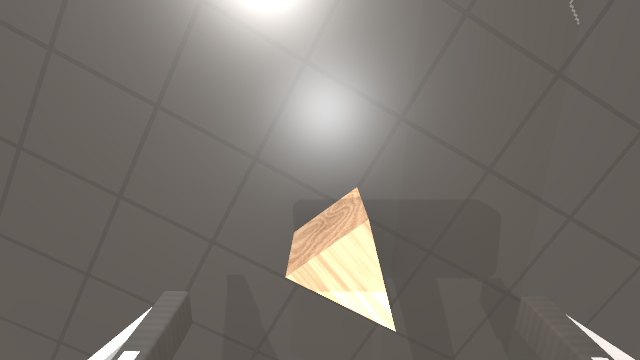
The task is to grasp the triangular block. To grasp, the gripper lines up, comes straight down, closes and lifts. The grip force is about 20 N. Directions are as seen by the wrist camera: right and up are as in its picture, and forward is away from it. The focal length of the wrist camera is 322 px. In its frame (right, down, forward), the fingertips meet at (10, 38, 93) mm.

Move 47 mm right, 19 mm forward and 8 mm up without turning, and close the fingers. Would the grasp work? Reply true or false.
false

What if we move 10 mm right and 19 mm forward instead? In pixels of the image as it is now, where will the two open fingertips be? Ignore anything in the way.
(243, 285) and (513, 289)

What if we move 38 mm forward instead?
(228, 270) and (459, 273)
